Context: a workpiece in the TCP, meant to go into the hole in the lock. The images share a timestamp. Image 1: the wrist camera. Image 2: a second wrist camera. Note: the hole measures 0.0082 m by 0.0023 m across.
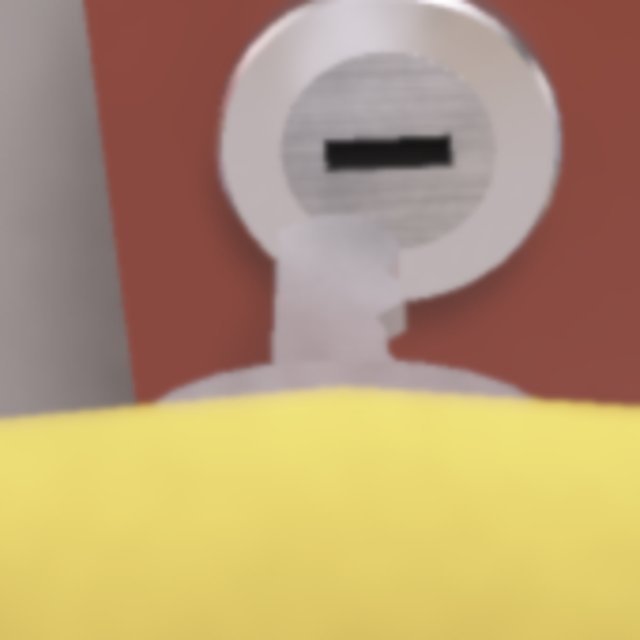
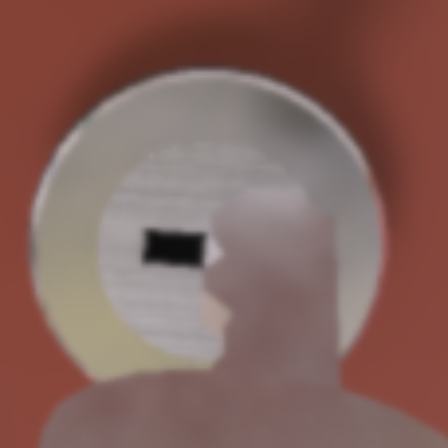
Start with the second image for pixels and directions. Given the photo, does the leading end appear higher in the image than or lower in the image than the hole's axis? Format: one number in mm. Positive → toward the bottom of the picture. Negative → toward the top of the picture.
-3
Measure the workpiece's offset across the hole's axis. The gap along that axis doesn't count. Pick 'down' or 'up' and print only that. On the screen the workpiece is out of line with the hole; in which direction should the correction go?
down
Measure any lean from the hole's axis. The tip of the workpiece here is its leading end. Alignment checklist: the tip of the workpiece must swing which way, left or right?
left
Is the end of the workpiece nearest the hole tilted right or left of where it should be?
right
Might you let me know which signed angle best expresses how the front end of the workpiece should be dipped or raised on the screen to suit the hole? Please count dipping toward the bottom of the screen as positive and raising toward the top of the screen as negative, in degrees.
+9°
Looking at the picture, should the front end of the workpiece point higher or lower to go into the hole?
lower
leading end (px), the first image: (341, 228)
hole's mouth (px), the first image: (388, 153)
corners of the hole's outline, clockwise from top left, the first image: (322, 139), (451, 133), (453, 167), (325, 172)
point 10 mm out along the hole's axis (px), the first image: (384, 225)
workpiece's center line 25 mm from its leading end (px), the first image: (343, 369)
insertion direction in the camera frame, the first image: [0.03, -0.59, 0.81]
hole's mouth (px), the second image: (209, 251)
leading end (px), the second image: (269, 204)
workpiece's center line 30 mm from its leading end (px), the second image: (263, 423)
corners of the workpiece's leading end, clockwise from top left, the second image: (252, 187), (290, 193), (285, 221), (247, 216)
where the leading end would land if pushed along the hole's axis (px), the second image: (266, 194)
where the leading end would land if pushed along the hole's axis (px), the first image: (342, 209)
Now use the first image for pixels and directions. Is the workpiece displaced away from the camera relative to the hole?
Yes
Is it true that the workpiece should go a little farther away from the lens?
No
